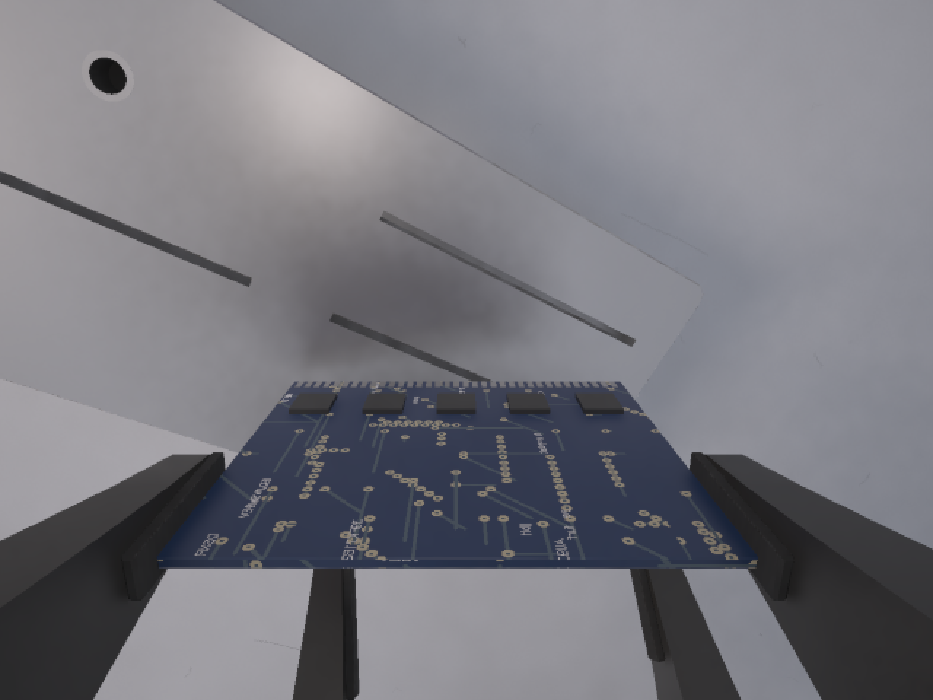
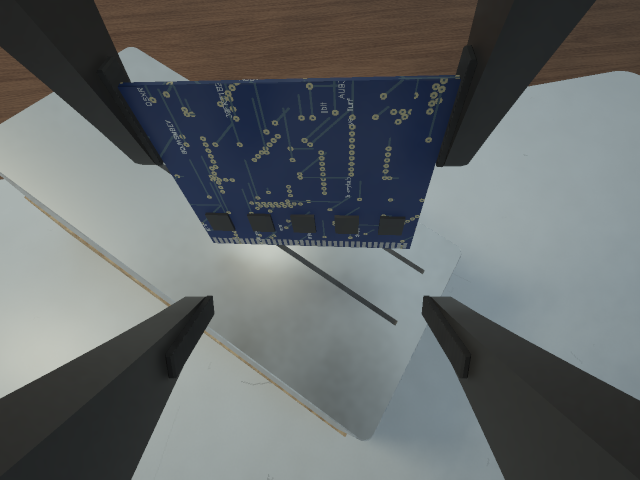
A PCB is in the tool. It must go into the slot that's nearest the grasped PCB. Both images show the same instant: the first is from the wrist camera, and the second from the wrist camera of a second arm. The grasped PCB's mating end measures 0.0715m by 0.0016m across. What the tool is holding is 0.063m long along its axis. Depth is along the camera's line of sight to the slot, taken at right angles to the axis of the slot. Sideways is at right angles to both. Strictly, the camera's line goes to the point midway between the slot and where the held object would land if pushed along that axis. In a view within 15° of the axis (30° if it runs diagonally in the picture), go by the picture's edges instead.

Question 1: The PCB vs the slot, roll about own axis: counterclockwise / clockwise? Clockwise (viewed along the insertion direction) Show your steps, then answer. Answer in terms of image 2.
Across its leading end, its midline runs from (218, 241) to (405, 247)
Matched to the slot, that would run from (238, 207) to (395, 289)
So it's rolled about 29° counterclockwise
Answer: Counterclockwise
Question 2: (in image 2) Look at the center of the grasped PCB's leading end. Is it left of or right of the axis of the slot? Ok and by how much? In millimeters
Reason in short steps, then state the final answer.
Leading end at (308, 244), slot at (318, 270)
Gap along the axis ≈ 13.4 mm
Pushed straight in, it lands at (305, 258)
Its miss has a component of 15.9 px left
Scale that way ≈ 2.51 px/mm
Offset = 15.9 / 2.51 = 6.3 mm
Answer: 6.3 mm left
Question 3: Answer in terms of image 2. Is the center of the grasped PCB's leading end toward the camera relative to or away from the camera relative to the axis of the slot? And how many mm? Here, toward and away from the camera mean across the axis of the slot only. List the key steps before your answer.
Image 2: leading end at (308, 244), slot at (318, 270)
Image 1: leading end at (457, 384), slot at (467, 374)
Let g be the gap along the axis, d the offset away from image 2's camera, and s the offset to the right in image 2
s ≈ -6.3 mm
In image 2 it looks 7.7 mm out along the axis: 0.36 g + 0.93 d + 0.06 s = 7.7
In image 1 it looks 0.8 mm out along the axis: 0.49 g - 0.7 d + 0.52 s = 0.8
Solving: g = 13.3 mm, d = 3.5 mm
Answer: 3.5 mm away
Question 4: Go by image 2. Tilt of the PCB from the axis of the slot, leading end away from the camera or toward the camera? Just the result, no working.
Toward
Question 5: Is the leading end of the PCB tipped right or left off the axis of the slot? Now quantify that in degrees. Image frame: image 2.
13 degrees right
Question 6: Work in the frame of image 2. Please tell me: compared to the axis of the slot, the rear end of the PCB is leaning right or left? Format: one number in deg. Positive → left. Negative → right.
13
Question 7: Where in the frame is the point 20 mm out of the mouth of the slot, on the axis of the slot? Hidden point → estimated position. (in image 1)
(488, 414)
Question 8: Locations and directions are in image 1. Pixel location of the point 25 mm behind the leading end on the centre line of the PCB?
(457, 431)
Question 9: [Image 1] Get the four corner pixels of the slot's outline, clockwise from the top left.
(337, 314), (581, 418), (576, 425), (333, 322)
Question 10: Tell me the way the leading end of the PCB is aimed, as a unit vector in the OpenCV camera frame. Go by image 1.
[0.00, -0.29, 0.96]
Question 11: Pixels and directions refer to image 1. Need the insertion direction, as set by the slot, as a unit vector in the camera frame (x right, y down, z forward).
[-0.21, -0.40, 0.89]
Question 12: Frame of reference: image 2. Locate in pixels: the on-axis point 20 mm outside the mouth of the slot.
(325, 250)
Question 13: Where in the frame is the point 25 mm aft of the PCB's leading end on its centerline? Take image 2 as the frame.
(301, 199)
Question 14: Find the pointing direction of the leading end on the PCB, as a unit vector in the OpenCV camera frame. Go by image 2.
[0.07, 0.55, 0.83]
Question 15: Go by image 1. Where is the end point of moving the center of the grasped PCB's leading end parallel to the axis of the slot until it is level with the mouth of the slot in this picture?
(445, 359)
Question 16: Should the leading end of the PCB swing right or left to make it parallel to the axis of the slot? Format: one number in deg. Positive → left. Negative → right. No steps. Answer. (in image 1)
8
